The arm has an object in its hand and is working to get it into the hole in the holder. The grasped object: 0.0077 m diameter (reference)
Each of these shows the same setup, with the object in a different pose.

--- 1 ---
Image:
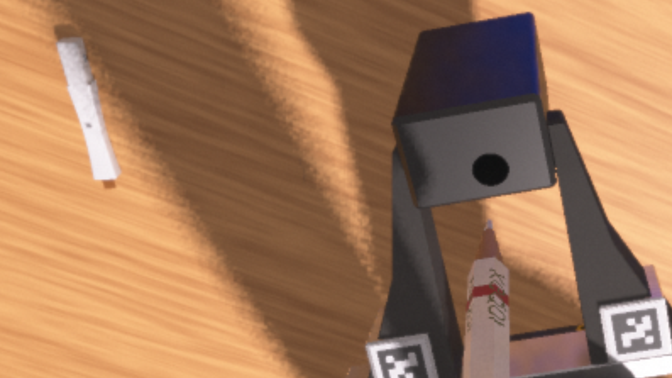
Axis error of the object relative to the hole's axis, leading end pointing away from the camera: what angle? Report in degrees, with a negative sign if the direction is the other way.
-3
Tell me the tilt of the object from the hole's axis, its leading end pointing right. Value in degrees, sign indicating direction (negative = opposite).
-1
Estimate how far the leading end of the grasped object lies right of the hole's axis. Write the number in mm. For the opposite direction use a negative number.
0.3
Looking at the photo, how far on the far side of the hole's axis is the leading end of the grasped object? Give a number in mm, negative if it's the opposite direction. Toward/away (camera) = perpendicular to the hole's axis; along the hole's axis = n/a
-3.9
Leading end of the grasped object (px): (489, 220)
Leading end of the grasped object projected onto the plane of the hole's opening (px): (492, 155)
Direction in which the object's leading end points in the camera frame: [-0.02, -0.46, 0.89]
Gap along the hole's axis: 29.4 mm

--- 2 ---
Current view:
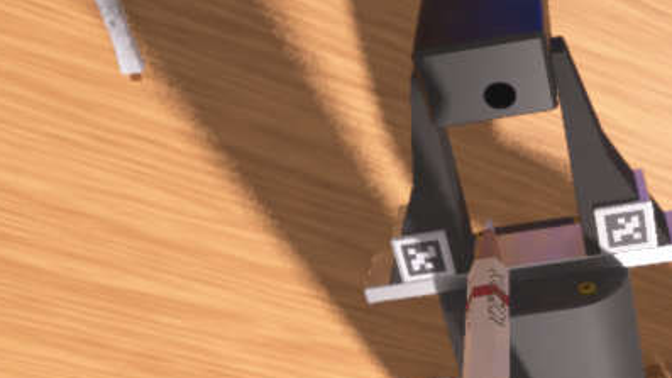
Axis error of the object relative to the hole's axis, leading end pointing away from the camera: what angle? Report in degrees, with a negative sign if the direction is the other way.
8
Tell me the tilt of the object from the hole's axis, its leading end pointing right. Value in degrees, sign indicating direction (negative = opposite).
0
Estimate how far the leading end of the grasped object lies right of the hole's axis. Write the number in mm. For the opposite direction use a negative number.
-2.1
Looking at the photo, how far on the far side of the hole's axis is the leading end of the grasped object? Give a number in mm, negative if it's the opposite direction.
-8.6
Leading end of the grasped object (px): (489, 220)
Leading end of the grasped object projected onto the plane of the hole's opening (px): (492, 68)
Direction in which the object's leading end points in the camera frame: [-0.02, -0.46, 0.89]
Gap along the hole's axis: 59.2 mm

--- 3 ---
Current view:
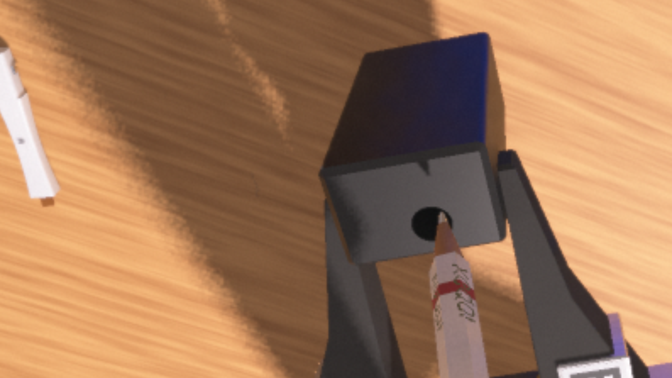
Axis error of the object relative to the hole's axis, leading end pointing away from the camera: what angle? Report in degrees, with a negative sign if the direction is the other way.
-2
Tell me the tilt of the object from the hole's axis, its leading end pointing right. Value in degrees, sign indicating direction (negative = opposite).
-8
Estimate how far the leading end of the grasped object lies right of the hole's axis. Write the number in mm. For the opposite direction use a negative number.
1.8
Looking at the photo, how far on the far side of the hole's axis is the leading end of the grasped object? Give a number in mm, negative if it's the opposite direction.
-7.3
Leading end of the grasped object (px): (441, 213)
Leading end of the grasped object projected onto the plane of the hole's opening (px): (443, 196)
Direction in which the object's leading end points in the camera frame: [-0.16, -0.49, 0.86]
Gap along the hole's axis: 6.5 mm

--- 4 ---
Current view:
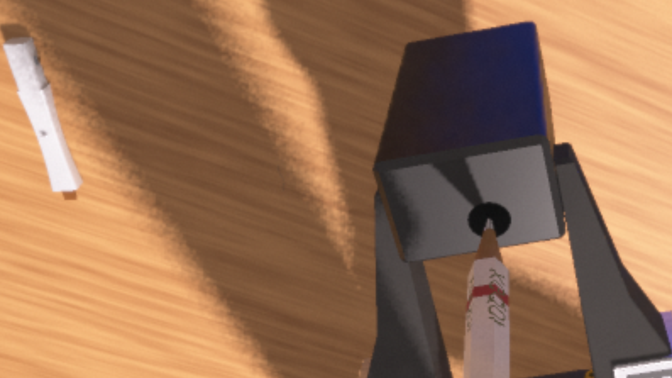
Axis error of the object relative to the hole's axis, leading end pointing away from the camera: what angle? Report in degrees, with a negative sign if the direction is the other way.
0
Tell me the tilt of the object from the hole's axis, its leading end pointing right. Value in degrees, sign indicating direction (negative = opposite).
0
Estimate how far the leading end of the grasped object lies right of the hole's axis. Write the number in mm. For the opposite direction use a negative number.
0.0
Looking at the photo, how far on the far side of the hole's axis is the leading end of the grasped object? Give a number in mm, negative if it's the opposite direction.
0.0
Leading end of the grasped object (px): (489, 220)
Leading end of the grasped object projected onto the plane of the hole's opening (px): (489, 220)
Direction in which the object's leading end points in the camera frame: [-0.02, -0.46, 0.89]
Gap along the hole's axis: 0.1 mm

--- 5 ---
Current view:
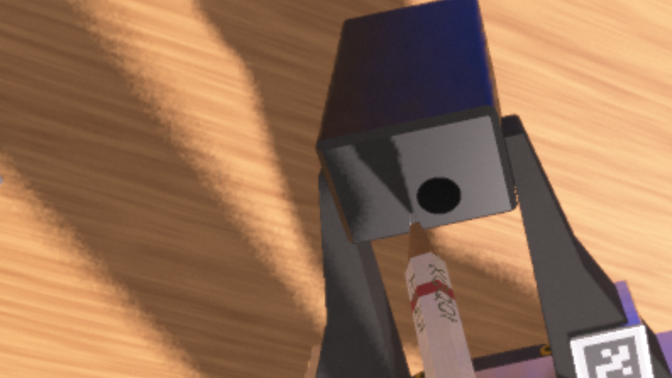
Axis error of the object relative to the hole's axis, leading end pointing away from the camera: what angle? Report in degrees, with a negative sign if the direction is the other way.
-1
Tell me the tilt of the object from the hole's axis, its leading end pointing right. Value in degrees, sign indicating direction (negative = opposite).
-8
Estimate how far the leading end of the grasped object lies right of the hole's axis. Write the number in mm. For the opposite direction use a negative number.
-5.3
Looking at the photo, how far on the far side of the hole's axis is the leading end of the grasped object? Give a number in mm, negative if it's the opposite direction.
4.2
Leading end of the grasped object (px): (412, 214)
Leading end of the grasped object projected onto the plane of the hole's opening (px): (412, 213)
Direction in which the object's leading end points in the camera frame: [-0.25, -0.49, 0.83]
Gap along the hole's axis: 0.2 mm
